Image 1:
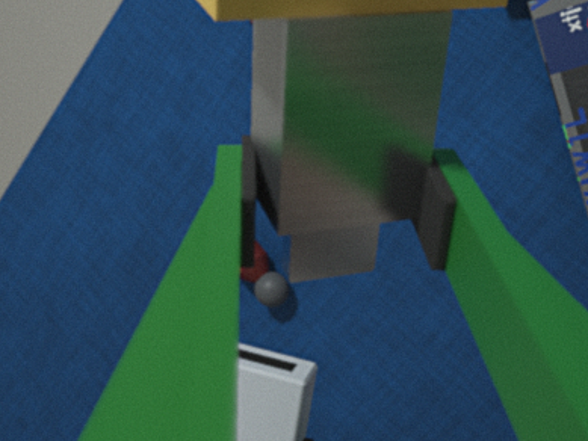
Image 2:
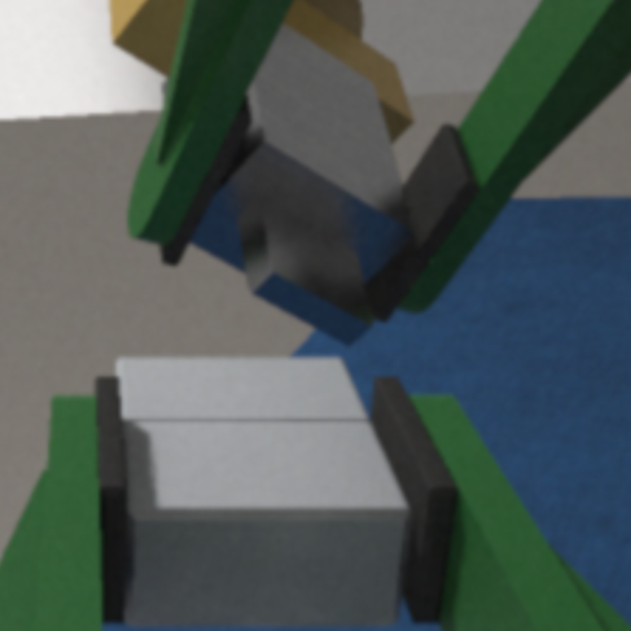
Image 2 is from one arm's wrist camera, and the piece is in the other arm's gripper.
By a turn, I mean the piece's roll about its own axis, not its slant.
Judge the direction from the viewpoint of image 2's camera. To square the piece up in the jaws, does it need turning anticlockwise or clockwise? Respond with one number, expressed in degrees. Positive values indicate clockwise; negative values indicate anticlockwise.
-15
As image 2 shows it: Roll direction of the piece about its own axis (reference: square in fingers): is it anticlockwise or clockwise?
Clockwise
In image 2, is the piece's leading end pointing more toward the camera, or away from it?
Toward
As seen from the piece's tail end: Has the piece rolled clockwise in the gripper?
No
